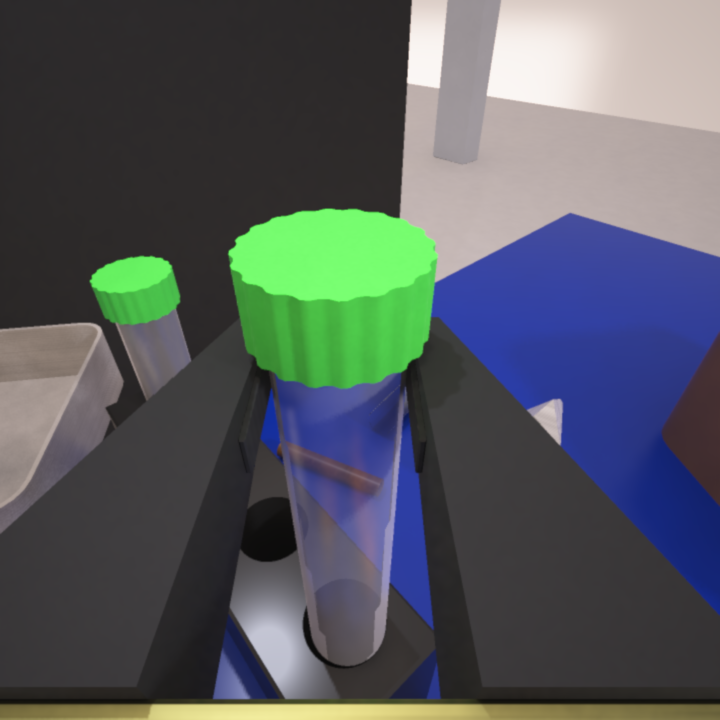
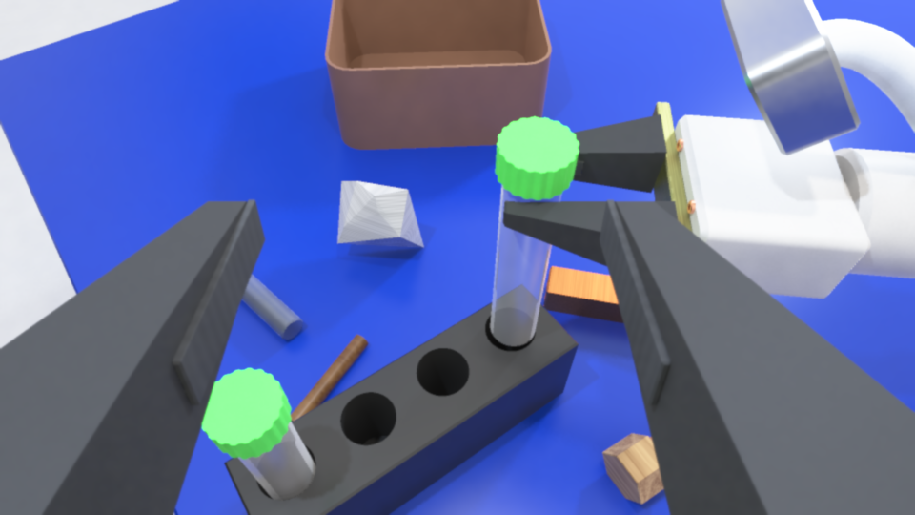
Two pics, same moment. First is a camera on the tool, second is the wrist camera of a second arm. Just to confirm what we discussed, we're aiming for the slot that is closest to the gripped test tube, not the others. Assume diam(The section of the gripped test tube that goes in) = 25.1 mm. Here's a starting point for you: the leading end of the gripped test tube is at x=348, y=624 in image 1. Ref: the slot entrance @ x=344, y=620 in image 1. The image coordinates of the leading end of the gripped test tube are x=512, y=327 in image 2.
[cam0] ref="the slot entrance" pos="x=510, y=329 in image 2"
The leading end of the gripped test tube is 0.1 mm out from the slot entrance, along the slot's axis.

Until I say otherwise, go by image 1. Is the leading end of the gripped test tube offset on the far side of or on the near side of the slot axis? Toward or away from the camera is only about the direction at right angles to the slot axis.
Near side
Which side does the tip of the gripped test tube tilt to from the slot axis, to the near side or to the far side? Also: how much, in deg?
0.0°
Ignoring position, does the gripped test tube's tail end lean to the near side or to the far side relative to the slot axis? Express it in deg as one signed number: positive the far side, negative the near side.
0.0
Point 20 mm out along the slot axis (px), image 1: x=343, y=593
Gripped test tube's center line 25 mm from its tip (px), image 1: x=346, y=589
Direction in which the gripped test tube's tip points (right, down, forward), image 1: [0.00, 0.78, 0.63]
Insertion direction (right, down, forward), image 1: [0.00, 0.78, 0.63]
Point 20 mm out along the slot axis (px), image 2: x=512, y=309
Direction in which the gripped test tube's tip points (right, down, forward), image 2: [0.00, 0.61, 0.79]
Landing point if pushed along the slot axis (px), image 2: x=512, y=327
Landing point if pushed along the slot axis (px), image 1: x=348, y=624
